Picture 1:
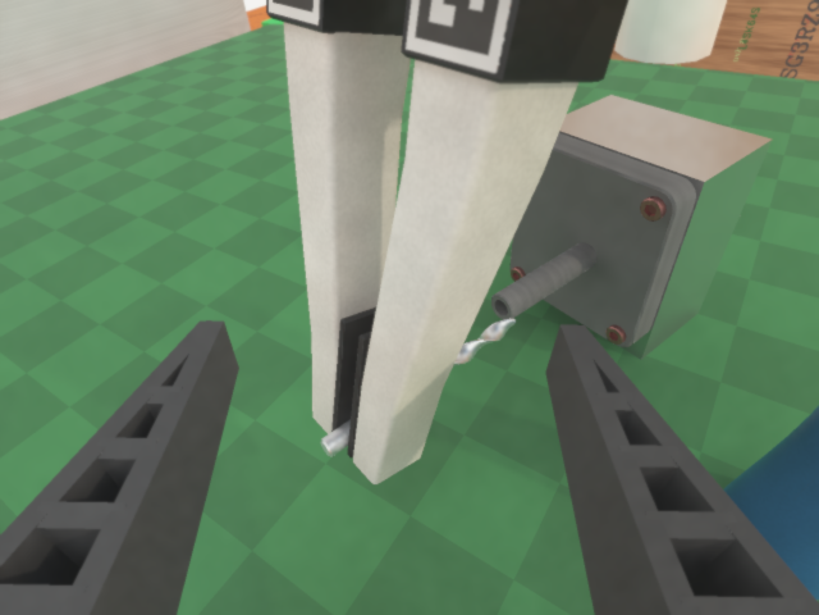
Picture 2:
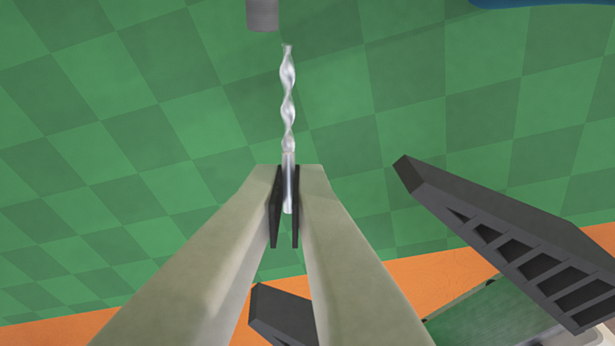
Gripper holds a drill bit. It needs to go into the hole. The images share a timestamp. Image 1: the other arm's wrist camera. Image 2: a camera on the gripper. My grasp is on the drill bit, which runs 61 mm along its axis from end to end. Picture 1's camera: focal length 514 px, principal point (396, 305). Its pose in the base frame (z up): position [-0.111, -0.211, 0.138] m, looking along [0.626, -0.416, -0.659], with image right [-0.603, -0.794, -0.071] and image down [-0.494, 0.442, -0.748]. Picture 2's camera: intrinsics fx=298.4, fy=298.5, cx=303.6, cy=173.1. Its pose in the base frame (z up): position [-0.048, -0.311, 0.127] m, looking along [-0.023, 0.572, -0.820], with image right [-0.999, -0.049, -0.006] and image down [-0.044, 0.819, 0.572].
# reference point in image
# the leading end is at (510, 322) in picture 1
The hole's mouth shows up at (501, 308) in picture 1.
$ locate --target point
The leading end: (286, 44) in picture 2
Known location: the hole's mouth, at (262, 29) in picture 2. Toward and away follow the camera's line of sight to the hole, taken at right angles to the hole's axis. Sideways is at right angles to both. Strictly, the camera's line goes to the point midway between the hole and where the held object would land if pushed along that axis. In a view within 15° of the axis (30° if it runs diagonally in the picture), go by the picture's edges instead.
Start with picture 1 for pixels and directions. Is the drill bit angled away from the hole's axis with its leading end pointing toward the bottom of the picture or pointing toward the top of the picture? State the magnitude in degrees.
up, 1 degree
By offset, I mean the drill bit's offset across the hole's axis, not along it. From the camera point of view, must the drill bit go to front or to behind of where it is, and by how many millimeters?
To behind, 4.8 mm
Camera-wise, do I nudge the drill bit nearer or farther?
farther
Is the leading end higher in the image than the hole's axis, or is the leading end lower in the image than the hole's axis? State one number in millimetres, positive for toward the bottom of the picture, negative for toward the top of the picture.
4.8
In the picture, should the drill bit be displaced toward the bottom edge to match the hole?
No
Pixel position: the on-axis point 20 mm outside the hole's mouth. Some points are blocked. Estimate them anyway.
(448, 340)
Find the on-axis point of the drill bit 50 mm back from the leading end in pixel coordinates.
(364, 422)
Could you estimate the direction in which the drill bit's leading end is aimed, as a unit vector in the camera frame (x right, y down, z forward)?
[0.78, -0.45, 0.44]
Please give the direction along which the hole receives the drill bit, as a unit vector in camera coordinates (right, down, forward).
[0.79, -0.44, 0.42]
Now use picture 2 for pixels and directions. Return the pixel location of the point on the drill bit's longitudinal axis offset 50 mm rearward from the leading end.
(288, 188)
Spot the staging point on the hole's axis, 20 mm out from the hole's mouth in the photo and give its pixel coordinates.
(264, 99)
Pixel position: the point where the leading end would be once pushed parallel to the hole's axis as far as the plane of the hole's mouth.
(287, 31)
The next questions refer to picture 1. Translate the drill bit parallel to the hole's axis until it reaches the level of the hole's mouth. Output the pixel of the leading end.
(518, 317)
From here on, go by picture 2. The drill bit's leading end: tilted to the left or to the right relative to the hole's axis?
left
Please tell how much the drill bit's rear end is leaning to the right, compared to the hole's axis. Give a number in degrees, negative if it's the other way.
2
